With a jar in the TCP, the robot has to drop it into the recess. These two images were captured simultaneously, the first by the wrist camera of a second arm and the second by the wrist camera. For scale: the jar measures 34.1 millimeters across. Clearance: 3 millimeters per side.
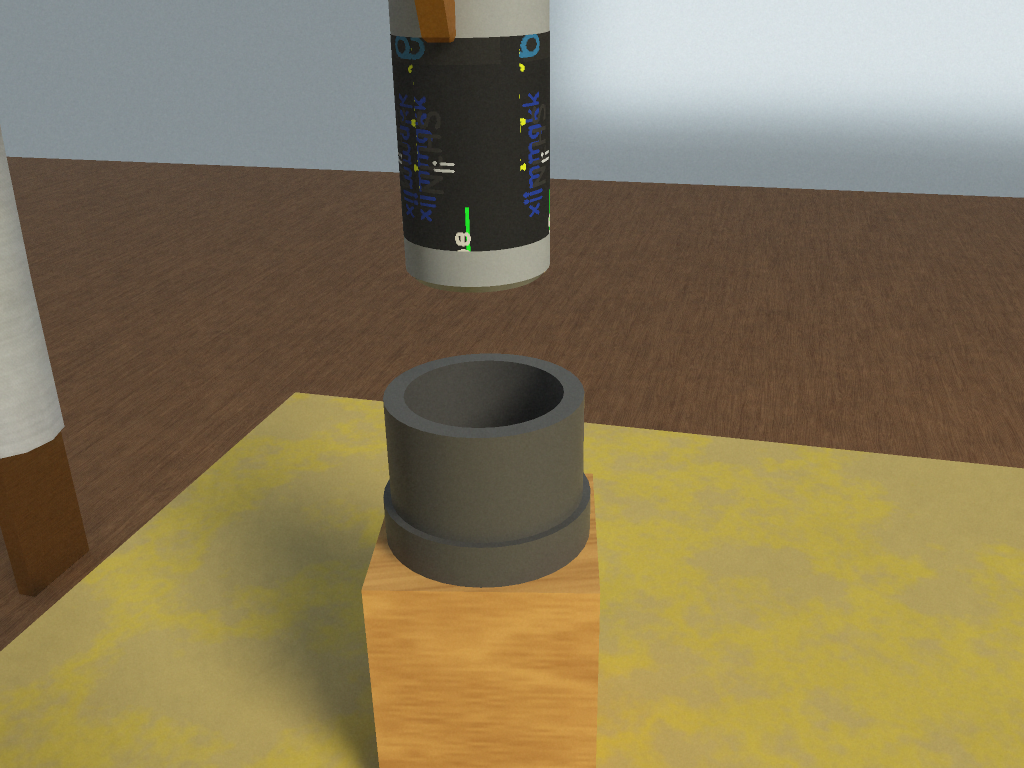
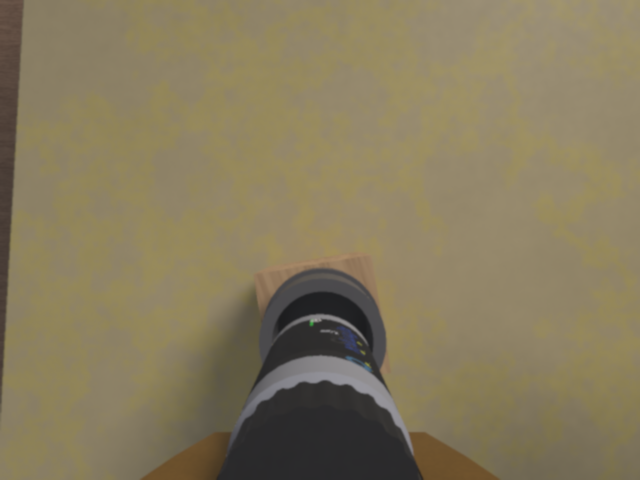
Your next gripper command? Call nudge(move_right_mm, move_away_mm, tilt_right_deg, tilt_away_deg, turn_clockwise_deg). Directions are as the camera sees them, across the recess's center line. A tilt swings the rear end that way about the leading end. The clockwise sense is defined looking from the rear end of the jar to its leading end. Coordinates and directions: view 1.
nudge(0.4, -1.2, 0, 0, 0)
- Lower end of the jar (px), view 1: (478, 272)
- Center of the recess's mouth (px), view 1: (483, 391)
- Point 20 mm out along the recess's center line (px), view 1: (481, 316)
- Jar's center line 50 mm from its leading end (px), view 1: (470, 51)
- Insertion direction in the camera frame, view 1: [0.02, 0.91, 0.41]
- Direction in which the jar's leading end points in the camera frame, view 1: [0.02, 0.91, 0.41]
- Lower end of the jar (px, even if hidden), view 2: (319, 365)
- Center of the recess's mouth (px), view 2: (322, 342)
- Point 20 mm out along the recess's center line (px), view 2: (323, 355)
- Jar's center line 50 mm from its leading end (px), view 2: (319, 430)
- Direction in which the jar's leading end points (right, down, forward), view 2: [0.00, 0.00, 1.00]
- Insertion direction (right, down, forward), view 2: [0.00, 0.00, 1.00]
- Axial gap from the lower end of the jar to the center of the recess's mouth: 30.8 mm
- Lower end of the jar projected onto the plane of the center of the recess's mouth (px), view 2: (319, 344)
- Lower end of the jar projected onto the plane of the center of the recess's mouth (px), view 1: (482, 389)
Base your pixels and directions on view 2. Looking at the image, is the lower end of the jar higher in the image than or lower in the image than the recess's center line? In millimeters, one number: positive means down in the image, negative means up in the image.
0.7
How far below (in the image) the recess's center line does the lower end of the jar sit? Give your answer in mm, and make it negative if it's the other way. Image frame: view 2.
0.7
